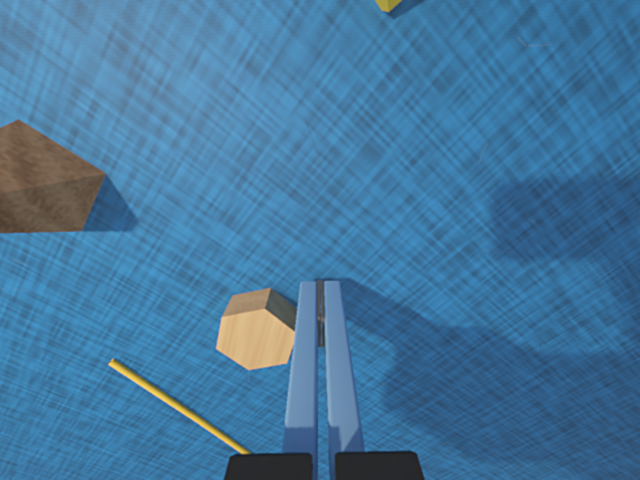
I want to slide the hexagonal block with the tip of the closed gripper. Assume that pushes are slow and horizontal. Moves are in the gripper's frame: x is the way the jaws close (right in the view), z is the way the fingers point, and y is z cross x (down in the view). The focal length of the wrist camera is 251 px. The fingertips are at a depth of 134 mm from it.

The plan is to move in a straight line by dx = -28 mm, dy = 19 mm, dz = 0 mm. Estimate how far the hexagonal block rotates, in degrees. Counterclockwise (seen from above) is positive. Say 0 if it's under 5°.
0
